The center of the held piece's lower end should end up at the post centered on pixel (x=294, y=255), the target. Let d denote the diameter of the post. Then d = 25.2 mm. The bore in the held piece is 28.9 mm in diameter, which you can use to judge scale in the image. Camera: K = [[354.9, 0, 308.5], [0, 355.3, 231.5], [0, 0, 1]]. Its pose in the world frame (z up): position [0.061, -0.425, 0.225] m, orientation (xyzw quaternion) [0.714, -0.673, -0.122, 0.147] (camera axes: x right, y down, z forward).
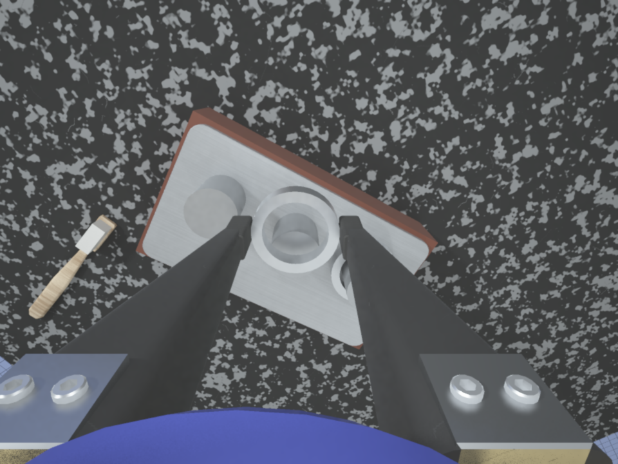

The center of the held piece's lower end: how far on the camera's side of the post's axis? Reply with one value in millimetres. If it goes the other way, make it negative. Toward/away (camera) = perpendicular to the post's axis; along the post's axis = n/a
+18.3
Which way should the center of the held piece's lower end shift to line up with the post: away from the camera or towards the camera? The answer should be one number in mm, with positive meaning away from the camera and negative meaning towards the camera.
+18.3
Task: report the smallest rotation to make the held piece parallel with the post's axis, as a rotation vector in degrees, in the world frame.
[1, 1, 0]
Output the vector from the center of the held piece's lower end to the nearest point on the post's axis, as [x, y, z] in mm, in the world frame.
[-18.3, -0.3, 0.0]
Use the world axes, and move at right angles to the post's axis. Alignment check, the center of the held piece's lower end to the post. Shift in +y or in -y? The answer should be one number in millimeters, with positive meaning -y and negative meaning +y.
+0.3
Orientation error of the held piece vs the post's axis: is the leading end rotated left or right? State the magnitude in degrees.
right, 1 degree
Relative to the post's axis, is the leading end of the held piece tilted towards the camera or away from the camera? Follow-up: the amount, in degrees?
towards, 1 degree
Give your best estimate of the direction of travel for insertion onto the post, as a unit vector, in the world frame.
[0.00, 0.00, -1.00]
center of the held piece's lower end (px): (295, 226)
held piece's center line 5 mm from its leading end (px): (295, 230)
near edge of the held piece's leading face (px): (297, 185)
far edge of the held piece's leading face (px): (294, 263)
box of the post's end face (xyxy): [269, 231, 320, 277]
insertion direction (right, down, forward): [-0.02, -0.37, 0.93]
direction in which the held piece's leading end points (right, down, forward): [-0.01, -0.39, 0.92]
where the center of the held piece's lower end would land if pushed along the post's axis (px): (296, 220)
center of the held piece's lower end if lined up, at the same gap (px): (294, 262)
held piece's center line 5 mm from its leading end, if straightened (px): (295, 230)
